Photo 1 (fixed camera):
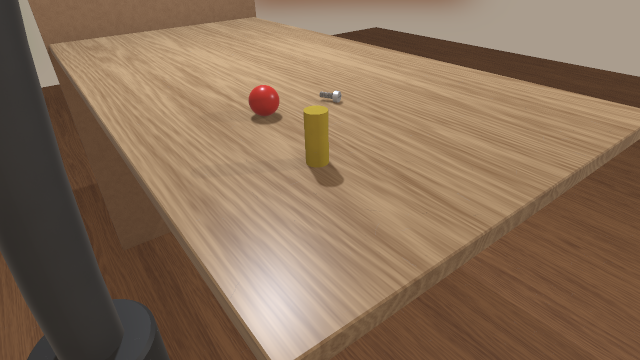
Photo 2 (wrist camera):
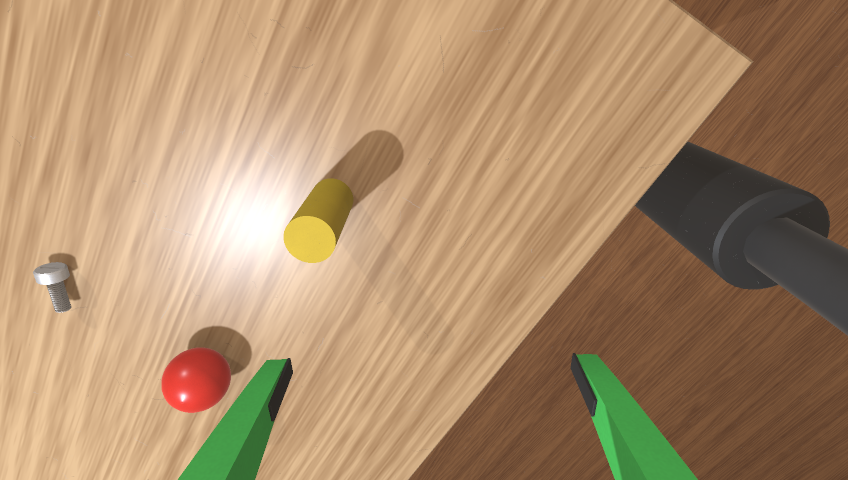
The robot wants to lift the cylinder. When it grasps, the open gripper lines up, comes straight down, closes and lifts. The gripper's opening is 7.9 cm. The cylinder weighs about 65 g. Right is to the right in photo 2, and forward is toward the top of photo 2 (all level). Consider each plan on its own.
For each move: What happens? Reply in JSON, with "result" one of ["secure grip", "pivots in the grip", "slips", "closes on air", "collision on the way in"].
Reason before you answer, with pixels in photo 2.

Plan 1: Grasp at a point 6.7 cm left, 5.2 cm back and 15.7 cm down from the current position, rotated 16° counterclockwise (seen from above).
Open fingertips: (268, 280) and (381, 248)
Their height above the table: 8.8 cm
Way in: clear.
Between the pads: nothing. They close 0.8 cm short of it.
Answer: {"result": "closes on air"}

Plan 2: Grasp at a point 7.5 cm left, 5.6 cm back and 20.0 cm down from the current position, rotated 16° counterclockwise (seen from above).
Open fingertips: (277, 256) and (375, 227)
Their height above the table: 4.5 cm
Way in: clear.
The fingers overlap it by 3.5 cm from their tips.
They meet a corner or a slope.
That's too steep for friction to hold.
Answer: {"result": "slips"}

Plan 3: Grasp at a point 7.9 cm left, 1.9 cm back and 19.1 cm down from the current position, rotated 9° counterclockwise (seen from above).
Open fingertips: (257, 208) and (368, 187)
Their height above the table: 5.4 cm
Way in: clear.
The fingers overlap it by 2.6 cm from their tips.
They meet a corner or a slope.
That's too steep for friction to hold.
Answer: {"result": "slips"}

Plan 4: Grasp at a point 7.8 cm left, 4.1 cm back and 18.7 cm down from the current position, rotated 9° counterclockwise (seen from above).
Open fingertips: (261, 239) and (370, 220)
Their height above the table: 5.8 cm
Way in: clear.
The fingers overlap it by 2.2 cm from their tips.
Width at the pads: 3.3 cm
Once gripped, the pads press on it head-on.
Weight: about 65 g
Center of mass: (322, 216), 0.2 cm horizontally from the middle of where it's gripped
The pads can hold that.
Answer: {"result": "secure grip"}

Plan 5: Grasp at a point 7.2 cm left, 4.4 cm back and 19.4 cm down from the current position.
Open fingertips: (271, 230) and (381, 228)
Their height above the table: 5.1 cm
Way in: clear.
The fingers overlap it by 2.9 cm from their tips.
Width at the pads: 3.3 cm
Once gripped, the pads press on it about 5° from head-on.
Weight: about 65 g
Center of mass: (322, 216), 0.6 cm horizontally from the middle of where it's gripped
The pads can hold that.
Answer: {"result": "secure grip"}

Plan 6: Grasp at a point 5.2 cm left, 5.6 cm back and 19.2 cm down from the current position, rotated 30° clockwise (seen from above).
Open fingertips: (304, 221) and (403, 268)
Their height above the table: 5.3 cm
Way in: a finger hits the cylinder at (291, 240).
Answer: {"result": "collision on the way in"}
